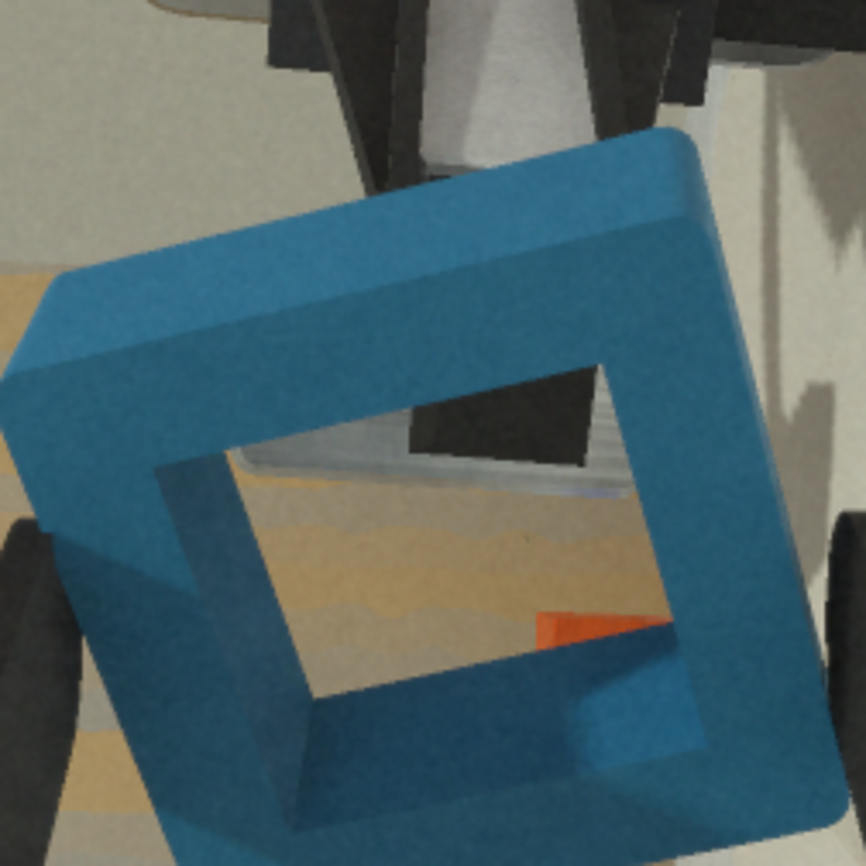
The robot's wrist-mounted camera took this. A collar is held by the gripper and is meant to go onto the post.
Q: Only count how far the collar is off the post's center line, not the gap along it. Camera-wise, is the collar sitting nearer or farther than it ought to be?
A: nearer

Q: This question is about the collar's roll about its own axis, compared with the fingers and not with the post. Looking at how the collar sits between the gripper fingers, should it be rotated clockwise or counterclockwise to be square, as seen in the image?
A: Clockwise

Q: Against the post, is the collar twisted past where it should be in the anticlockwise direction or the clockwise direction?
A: anticlockwise

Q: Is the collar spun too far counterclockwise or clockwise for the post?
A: Counterclockwise

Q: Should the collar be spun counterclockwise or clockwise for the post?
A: Clockwise

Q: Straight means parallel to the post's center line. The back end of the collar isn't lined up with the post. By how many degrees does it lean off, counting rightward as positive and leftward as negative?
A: -2°

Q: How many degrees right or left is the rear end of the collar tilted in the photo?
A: 2° left.

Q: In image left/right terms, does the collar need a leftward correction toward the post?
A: No

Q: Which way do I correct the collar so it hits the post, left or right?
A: right
